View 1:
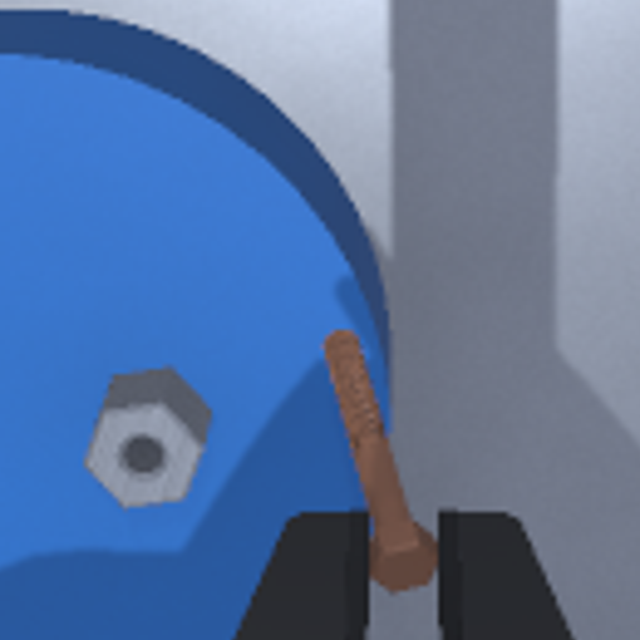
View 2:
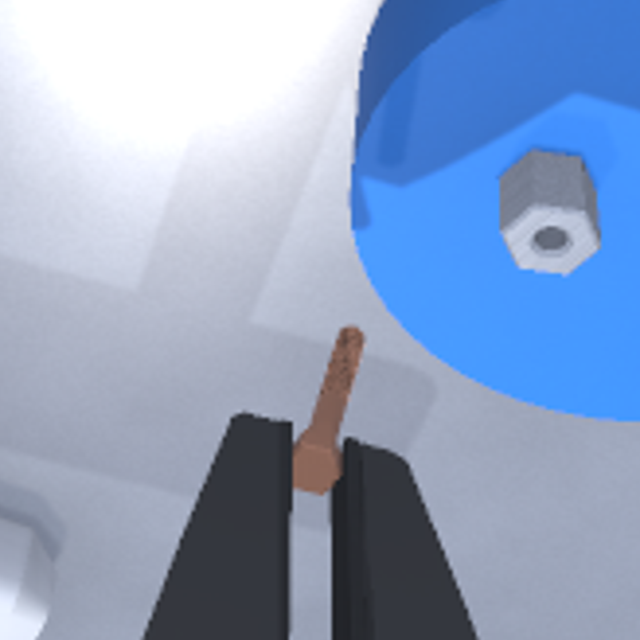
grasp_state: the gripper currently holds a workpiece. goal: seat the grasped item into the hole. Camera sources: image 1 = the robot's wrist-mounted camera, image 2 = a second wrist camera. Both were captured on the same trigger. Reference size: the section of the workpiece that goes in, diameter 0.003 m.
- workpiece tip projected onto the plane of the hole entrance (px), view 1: (342, 311)
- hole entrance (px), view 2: (551, 242)
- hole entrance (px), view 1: (142, 457)
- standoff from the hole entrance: 7.4 mm
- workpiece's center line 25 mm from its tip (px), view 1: (402, 557)
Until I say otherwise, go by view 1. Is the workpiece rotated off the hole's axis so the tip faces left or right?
left
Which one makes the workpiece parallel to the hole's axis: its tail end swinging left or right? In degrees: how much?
left, 14 deg
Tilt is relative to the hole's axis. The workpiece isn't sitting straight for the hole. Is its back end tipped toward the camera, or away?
Away
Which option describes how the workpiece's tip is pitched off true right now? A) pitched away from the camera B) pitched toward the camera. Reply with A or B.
B
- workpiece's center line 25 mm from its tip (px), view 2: (313, 462)
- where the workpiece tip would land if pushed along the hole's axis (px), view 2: (355, 285)
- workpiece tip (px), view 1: (340, 342)
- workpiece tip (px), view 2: (351, 338)
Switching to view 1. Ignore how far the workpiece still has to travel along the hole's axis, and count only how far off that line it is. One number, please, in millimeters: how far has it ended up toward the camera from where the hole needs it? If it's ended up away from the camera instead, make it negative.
+16.6 mm
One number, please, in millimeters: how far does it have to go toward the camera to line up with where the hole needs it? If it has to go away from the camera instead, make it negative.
-16.6 mm
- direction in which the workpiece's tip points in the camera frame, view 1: [-0.20, -0.47, 0.86]
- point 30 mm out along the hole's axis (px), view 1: (99, 619)
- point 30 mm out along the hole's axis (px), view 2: (566, 480)
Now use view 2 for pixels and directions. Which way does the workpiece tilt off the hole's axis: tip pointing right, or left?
right
